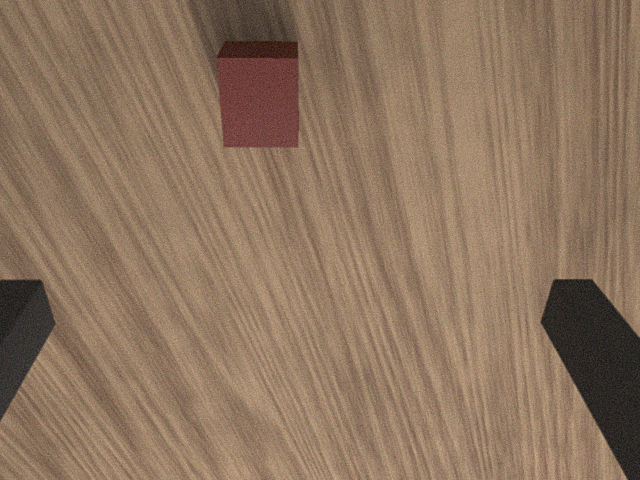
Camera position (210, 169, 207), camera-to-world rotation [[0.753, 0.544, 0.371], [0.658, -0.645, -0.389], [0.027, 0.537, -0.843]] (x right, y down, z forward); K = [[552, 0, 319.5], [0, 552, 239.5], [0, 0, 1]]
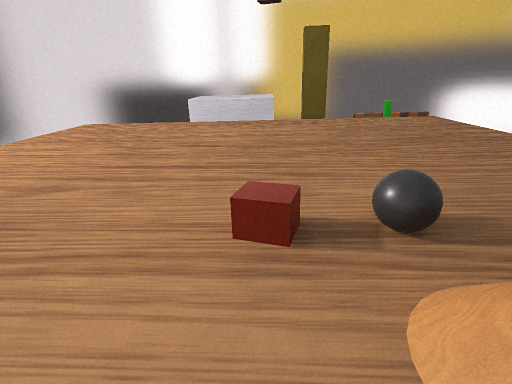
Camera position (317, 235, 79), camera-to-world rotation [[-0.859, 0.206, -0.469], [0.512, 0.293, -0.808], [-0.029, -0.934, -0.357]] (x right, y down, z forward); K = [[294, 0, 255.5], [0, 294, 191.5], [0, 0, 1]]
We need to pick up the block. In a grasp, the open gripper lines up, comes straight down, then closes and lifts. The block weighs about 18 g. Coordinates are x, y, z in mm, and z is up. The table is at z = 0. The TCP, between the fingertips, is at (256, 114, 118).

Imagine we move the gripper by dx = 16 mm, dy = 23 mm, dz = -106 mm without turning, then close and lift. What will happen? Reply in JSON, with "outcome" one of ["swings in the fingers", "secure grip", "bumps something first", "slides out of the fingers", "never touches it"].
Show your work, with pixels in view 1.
Open fingertips: (234, 99) and (516, 102)
Their height above the table: 13 mm
Way in: a finger hits the block at (222, 126).
Answer: {"outcome": "bumps something first"}

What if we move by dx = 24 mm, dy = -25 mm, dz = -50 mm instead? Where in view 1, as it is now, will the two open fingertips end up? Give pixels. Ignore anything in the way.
(146, 286) and (469, 286)

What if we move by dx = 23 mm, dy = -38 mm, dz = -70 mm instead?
(135, 274) and (423, 274)
